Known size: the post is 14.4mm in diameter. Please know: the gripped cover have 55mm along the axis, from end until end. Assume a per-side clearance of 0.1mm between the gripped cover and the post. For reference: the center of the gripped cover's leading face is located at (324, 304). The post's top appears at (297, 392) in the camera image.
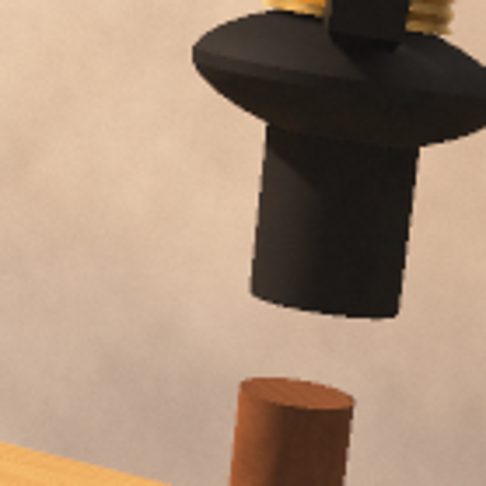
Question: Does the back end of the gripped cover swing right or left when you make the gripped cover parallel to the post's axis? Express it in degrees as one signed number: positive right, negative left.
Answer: 0

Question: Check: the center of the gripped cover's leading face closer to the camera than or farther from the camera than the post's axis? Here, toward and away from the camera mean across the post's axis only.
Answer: Farther

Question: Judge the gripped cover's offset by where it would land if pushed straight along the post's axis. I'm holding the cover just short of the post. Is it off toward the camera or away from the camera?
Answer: It's off away from the camera.

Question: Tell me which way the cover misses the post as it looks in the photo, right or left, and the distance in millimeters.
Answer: Right, 2.0 millimeters

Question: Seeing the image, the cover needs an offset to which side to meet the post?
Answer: The left

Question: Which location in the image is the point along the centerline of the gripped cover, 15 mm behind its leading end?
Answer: (338, 178)

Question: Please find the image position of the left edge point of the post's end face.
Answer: (239, 384)

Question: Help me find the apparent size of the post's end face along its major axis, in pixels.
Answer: 116

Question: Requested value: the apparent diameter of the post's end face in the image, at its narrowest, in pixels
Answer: 27

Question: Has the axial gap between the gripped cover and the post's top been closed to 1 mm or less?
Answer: No

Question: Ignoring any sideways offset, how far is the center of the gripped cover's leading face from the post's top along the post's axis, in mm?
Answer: 10.3 mm

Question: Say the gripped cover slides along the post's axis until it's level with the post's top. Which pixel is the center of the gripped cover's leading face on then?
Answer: (314, 386)

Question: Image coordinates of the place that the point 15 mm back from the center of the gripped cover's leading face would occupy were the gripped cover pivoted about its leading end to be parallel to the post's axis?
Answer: (339, 179)
